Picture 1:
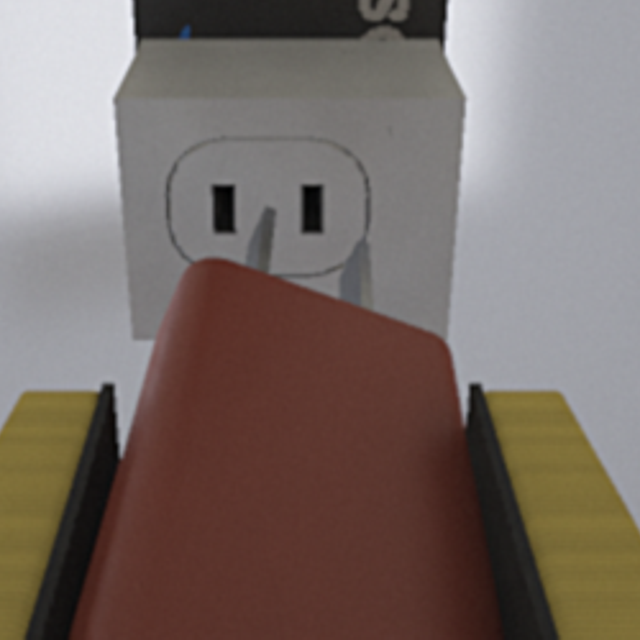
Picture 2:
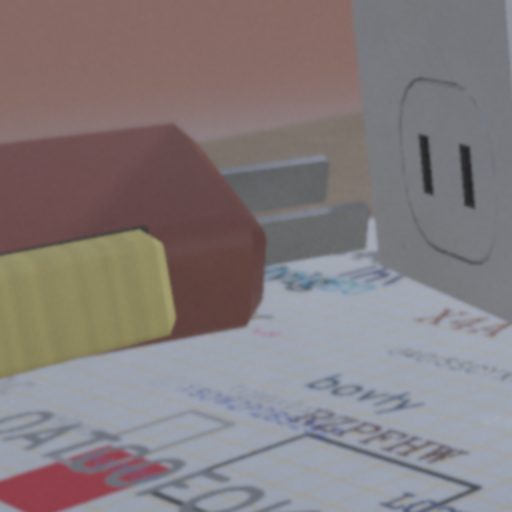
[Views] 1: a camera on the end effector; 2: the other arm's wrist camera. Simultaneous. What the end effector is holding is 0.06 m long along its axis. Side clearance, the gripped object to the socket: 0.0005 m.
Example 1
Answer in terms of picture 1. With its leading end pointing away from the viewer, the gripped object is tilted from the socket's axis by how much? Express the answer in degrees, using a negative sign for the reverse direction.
-1
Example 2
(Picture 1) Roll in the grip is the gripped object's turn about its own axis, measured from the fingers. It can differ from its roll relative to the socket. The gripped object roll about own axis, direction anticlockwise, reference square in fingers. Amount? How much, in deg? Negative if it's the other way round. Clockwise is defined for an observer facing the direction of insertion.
-22
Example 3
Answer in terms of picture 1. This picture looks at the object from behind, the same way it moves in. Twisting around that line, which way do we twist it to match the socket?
Counterclockwise.
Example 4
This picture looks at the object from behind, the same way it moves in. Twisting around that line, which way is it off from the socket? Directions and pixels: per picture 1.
Clockwise.
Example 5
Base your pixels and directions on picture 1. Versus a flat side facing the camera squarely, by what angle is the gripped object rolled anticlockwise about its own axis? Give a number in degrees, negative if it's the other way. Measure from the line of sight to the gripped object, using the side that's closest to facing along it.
-20
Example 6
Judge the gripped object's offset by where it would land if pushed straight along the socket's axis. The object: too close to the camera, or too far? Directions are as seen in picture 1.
Too close
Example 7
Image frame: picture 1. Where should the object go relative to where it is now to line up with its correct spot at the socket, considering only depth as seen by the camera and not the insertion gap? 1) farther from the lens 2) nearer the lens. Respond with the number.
1
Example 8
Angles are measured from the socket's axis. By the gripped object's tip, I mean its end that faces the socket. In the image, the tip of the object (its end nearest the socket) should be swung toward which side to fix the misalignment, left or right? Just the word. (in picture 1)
left
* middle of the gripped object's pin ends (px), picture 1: (308, 241)
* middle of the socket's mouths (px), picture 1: (268, 209)
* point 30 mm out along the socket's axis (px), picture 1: (260, 361)
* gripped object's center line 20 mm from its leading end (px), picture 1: (302, 357)
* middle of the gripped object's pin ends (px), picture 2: (346, 201)
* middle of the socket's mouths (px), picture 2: (446, 170)
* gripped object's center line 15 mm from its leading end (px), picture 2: (237, 217)
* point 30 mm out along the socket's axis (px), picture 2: (223, 206)
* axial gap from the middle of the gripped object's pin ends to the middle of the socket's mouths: 12.1 mm
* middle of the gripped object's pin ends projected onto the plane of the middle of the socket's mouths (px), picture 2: (430, 187)
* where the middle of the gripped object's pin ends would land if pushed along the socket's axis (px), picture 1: (306, 191)
